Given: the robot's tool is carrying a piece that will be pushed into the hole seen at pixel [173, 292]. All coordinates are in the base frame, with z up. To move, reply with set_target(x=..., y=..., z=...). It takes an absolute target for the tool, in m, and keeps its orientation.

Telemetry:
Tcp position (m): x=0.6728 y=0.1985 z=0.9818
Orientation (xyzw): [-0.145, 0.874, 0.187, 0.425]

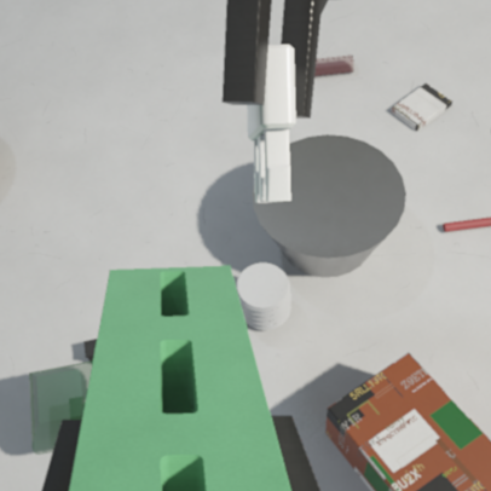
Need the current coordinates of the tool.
x=0.6728 y=0.1985 z=0.9818
